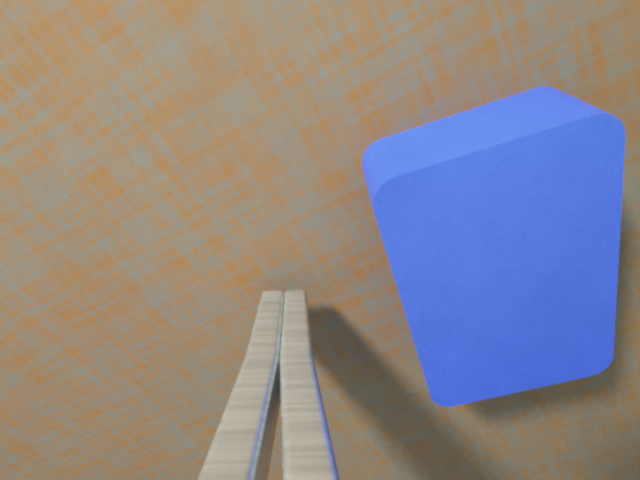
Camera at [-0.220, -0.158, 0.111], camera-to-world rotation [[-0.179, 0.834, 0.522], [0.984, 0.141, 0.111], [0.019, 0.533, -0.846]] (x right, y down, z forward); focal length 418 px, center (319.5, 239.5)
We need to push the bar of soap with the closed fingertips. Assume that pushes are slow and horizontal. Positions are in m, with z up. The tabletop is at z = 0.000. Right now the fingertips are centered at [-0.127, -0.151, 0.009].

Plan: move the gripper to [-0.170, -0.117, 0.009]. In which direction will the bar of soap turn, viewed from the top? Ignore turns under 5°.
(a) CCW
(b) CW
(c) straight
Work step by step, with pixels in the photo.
The push goes from [285, 311] to [428, 213].
In the photo, it goes mostly right.
The center of mass is at [491, 265]. Projected to the push's height, it's at [486, 257].
The push's line passes above the center of mass.
Pushing right, above the center of mass, turns it clockwise.
Answer: b
